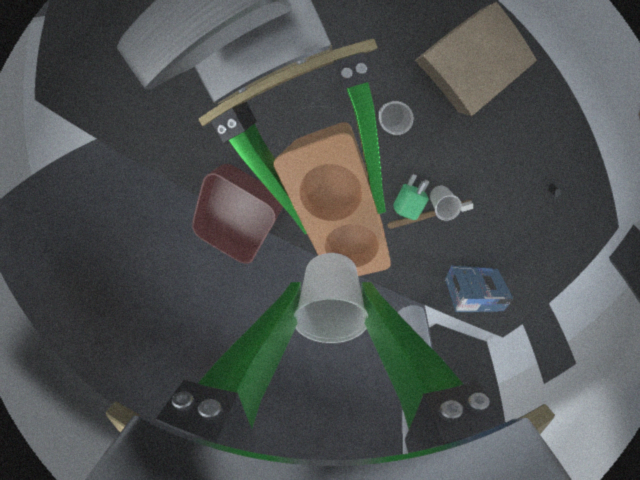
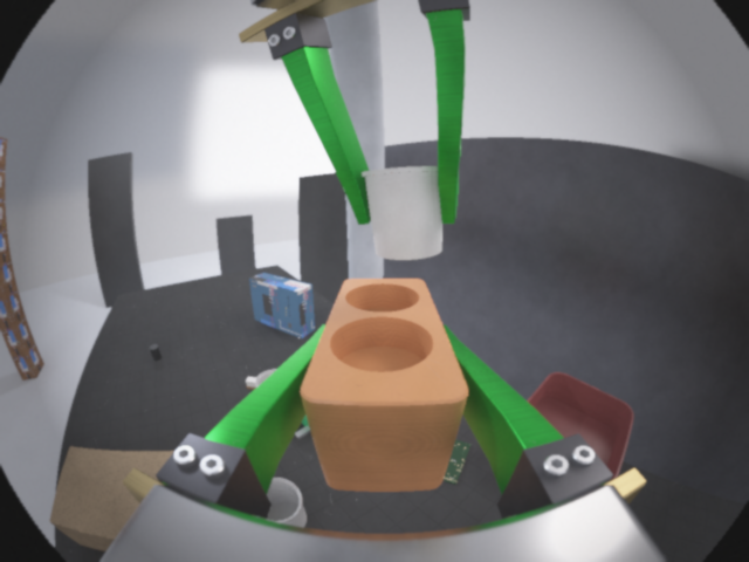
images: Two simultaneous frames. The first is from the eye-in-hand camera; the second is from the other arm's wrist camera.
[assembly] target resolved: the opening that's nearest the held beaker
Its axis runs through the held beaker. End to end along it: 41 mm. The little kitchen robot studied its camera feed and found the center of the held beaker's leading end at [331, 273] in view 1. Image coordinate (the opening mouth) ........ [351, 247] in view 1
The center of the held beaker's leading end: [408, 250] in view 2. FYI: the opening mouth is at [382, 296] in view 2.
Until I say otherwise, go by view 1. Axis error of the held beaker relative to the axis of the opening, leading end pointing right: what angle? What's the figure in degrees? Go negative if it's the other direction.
-4
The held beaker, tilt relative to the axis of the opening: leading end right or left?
Left
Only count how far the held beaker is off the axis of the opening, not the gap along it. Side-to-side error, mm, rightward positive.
-13.7 mm
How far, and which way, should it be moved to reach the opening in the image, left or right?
13.7 mm right
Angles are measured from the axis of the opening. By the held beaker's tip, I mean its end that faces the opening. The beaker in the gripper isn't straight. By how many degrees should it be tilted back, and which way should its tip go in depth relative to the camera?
3°, tip toward the camera
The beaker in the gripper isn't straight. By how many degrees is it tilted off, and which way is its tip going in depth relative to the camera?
3°, tip away from the camera
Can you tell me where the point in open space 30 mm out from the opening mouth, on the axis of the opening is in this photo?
[352, 275]
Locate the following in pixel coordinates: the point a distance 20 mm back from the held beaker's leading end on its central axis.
[331, 295]
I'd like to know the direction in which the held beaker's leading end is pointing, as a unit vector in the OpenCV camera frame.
[0.01, -0.52, 0.86]
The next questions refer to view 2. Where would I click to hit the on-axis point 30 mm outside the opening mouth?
[382, 242]
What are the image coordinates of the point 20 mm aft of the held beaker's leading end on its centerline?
[406, 211]
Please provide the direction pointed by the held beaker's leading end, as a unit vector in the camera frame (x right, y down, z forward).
[0.08, 0.94, 0.34]
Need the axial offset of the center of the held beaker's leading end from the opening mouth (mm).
26.5
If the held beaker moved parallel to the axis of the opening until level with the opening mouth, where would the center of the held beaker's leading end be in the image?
[407, 297]
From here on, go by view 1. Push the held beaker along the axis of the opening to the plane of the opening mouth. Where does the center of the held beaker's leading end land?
[333, 249]
